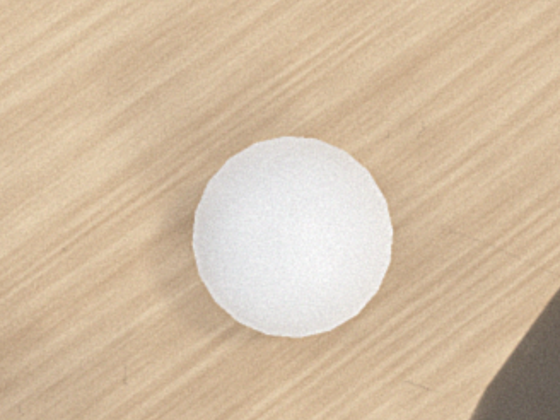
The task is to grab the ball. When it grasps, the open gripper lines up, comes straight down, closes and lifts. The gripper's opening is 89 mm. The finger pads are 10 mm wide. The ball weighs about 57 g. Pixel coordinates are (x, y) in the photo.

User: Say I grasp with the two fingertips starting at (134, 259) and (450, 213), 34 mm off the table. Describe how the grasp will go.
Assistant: It's held firmly, and lifts cleanly.
